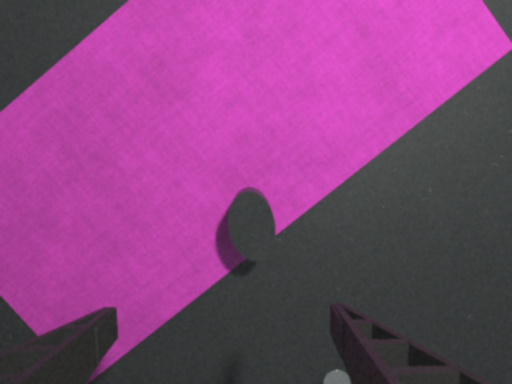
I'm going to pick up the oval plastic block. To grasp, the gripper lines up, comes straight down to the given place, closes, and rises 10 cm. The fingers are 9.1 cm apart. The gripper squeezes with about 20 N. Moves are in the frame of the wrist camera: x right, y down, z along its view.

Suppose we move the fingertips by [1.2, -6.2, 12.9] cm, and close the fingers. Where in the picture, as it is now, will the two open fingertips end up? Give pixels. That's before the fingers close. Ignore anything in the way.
[198, 184] and [308, 182]

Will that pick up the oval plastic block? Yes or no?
No
